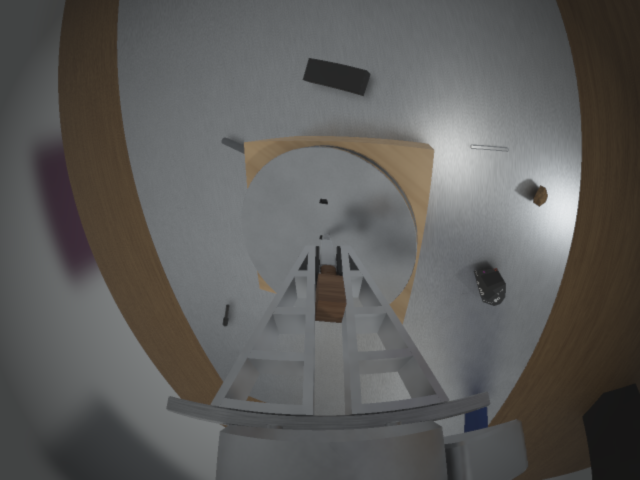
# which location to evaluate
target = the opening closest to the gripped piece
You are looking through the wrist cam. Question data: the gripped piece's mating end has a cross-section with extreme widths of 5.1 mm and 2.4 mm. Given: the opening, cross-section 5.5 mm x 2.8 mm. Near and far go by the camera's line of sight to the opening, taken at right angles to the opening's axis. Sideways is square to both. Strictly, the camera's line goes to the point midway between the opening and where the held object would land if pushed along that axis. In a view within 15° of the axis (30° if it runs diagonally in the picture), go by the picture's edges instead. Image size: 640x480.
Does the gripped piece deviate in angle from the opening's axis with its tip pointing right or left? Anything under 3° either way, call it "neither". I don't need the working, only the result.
left

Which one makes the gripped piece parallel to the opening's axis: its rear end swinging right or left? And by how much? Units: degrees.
left, 17°

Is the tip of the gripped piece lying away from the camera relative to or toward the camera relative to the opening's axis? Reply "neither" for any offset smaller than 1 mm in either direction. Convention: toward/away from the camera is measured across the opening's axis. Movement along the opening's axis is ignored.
toward

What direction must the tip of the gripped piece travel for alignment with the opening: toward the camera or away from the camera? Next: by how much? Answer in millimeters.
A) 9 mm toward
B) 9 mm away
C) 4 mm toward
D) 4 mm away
D

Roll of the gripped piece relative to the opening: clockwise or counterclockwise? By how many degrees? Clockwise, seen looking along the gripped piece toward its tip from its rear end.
Hard to tell from this view: somewhere between 39° clockwise and 3° clockwise. I'd look again from closer, or from another side.

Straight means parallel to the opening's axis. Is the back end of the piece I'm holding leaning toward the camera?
Yes.

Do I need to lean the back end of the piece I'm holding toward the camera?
No.

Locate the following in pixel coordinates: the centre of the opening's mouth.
(323, 237)

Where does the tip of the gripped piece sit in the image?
(326, 234)

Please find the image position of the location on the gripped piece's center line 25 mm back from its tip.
(327, 253)

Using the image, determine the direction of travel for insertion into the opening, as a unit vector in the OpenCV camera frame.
[0.37, -0.40, 0.84]

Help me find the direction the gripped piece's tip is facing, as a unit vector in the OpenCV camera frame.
[0.00, -0.43, 0.90]

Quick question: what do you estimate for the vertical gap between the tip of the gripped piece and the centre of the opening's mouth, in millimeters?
1 mm

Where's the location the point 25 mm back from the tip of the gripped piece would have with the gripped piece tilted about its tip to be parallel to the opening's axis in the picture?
(310, 251)

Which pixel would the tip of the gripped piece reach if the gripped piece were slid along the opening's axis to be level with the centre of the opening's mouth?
(326, 234)

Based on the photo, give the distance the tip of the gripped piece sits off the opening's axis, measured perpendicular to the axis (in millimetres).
4 mm
